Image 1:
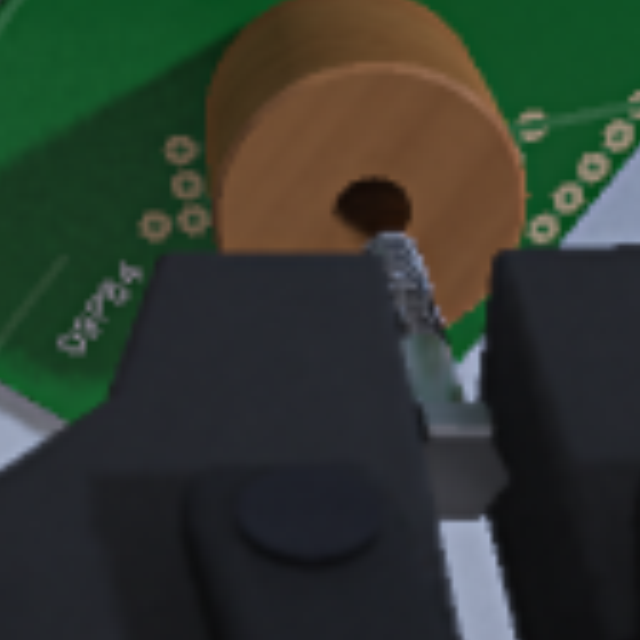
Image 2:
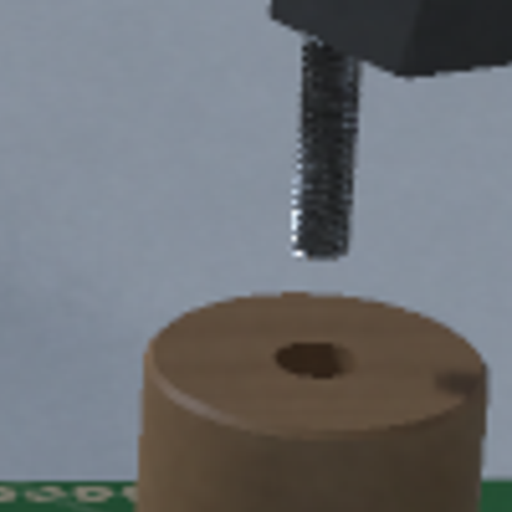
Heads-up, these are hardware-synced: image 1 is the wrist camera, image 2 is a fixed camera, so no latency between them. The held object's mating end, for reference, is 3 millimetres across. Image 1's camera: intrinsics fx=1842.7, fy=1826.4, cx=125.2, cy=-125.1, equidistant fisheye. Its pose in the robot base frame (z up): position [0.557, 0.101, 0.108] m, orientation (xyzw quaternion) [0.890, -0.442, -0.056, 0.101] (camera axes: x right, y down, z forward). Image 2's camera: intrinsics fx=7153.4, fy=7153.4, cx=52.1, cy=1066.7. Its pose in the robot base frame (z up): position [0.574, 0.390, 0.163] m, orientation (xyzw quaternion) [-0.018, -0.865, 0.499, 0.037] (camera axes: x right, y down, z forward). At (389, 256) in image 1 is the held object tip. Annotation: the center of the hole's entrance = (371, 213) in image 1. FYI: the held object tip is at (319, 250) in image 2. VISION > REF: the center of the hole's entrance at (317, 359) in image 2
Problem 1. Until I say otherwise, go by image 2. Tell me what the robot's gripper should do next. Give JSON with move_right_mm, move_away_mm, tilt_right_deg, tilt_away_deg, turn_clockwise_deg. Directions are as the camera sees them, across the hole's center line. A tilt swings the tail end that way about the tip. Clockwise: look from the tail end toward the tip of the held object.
{"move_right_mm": 0.3, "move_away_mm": -0.1, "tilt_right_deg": 0, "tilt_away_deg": 0, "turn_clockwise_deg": 0}
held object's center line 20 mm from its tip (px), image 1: (448, 458)
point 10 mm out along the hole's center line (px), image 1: (395, 294)
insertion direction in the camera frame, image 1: [0.01, -0.23, 0.97]
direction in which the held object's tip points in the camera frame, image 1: [0.01, -0.23, 0.97]
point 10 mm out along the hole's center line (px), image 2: (330, 172)
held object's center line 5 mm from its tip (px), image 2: (326, 156)
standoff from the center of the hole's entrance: 6 mm
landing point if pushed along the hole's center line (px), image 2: (312, 358)
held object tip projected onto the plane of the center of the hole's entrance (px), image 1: (376, 211)
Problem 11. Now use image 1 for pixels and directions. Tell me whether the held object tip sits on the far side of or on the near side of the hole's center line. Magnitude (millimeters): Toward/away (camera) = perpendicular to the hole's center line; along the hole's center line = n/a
0 mm
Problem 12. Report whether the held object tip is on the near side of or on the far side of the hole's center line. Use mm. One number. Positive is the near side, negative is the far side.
0
